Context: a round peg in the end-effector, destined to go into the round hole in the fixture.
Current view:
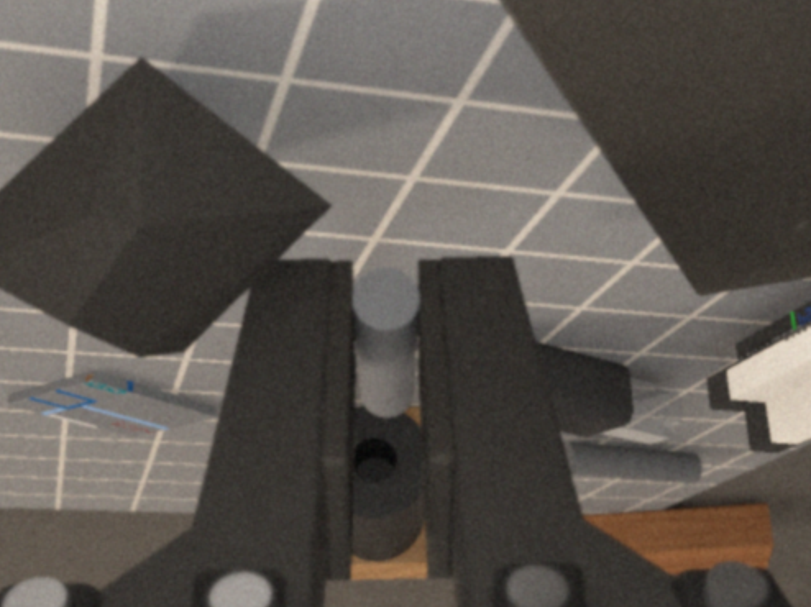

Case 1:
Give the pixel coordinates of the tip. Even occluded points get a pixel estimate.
(387, 390)
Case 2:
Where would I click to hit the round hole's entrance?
(374, 460)
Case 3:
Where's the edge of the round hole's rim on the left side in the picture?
(351, 460)
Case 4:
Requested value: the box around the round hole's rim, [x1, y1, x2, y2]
[351, 438, 396, 483]
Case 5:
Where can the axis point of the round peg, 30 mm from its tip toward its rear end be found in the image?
(386, 313)
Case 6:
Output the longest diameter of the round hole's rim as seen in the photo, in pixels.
46 px
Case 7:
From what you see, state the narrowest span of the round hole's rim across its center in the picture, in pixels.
45 px
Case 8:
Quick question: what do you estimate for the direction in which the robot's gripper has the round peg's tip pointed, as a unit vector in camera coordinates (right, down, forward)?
[-0.03, 0.42, 0.91]
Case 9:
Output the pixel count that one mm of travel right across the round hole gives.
6.1
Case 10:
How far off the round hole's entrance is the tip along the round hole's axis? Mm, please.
Hard to tell when looking along the axis: about 29 to 50 mm. A side view would settle it.
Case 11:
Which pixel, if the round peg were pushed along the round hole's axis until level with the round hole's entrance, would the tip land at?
(388, 462)
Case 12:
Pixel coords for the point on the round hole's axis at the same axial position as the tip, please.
(370, 388)
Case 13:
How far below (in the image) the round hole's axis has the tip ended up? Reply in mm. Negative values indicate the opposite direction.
0
